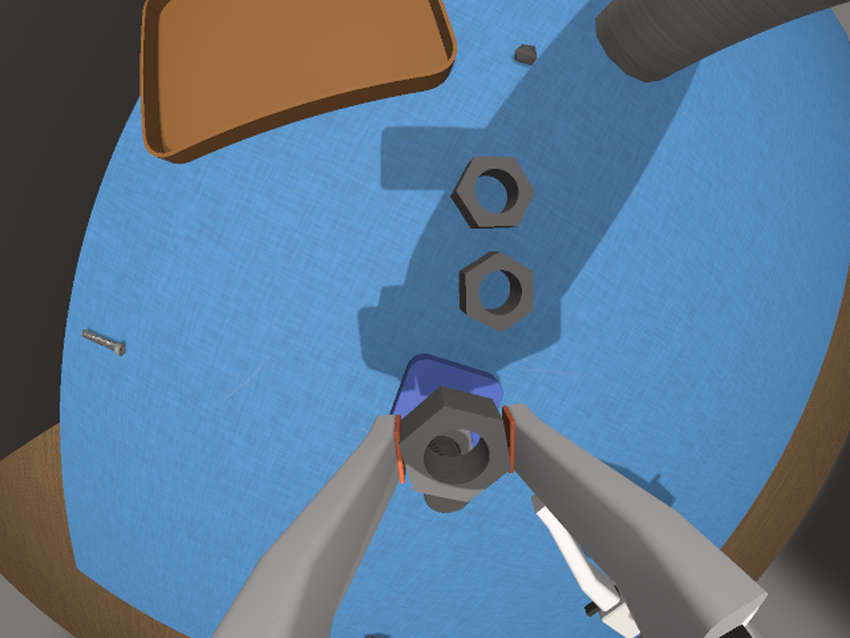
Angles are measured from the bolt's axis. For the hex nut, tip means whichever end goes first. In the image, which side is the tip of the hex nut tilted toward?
Right
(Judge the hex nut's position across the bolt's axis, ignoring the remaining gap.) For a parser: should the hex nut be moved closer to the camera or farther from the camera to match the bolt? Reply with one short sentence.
It should be moved farther from the camera.
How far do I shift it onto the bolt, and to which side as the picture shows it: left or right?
9.0 mm to the left
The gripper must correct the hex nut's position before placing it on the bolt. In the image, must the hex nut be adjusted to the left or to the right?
To the left
